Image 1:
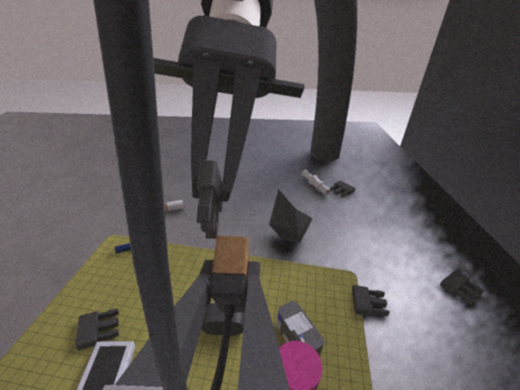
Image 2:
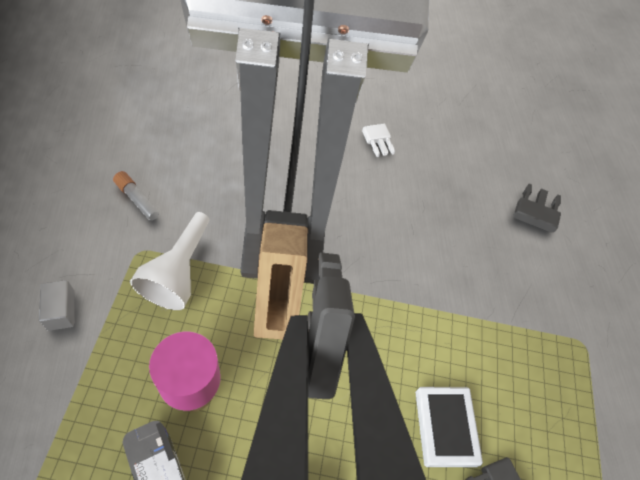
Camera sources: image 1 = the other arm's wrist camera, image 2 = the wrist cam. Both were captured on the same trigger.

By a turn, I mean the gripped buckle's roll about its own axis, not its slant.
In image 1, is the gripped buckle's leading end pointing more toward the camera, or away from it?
toward

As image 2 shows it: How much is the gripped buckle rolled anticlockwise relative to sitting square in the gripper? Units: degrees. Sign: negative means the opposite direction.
-11

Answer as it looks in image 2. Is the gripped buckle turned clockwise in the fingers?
yes

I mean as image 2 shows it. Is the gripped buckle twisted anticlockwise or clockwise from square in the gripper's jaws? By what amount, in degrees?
clockwise, 11°
